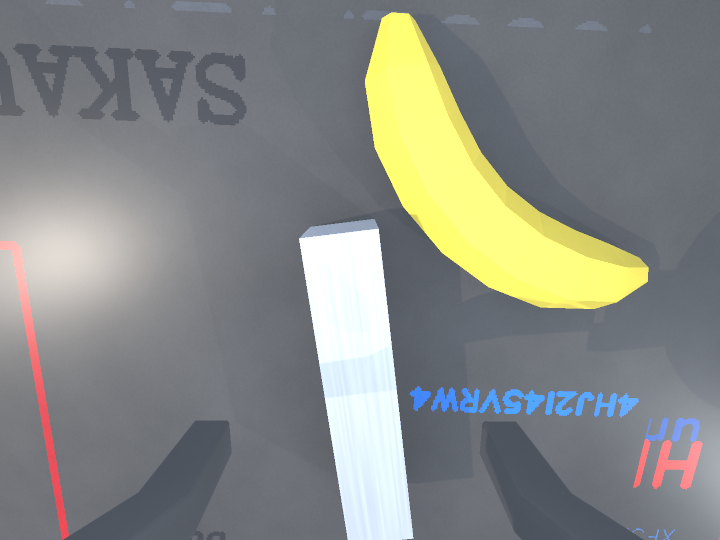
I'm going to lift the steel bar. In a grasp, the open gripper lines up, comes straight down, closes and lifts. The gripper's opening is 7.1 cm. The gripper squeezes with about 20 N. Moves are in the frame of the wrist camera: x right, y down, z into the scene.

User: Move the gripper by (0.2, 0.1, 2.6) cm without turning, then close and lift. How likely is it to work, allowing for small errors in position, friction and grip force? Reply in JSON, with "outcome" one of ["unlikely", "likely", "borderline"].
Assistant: {"outcome": "borderline"}

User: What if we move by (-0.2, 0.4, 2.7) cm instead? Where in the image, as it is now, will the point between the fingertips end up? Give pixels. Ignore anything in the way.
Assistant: (351, 416)

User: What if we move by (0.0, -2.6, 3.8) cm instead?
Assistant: (357, 326)
